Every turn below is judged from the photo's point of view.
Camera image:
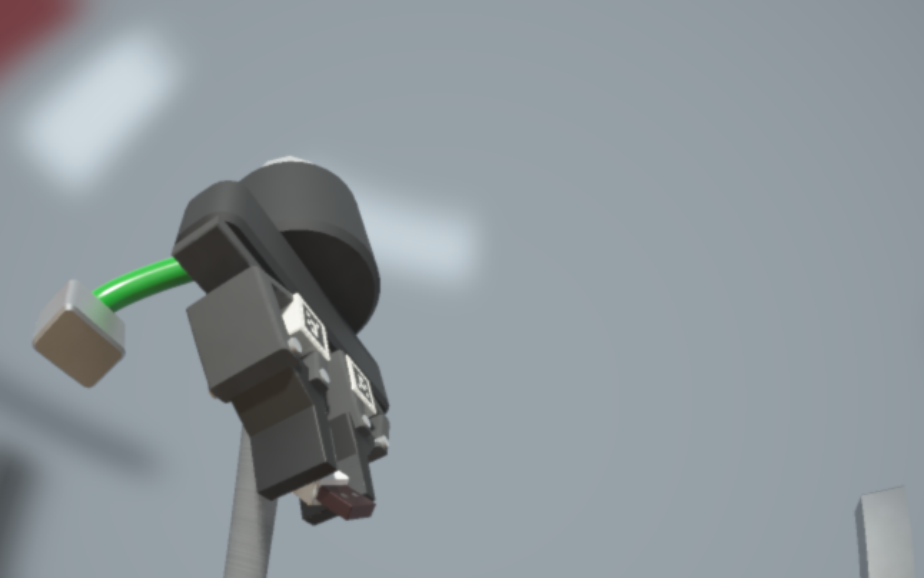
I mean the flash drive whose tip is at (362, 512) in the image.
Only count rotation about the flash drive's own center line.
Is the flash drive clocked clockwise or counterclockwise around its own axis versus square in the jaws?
counterclockwise
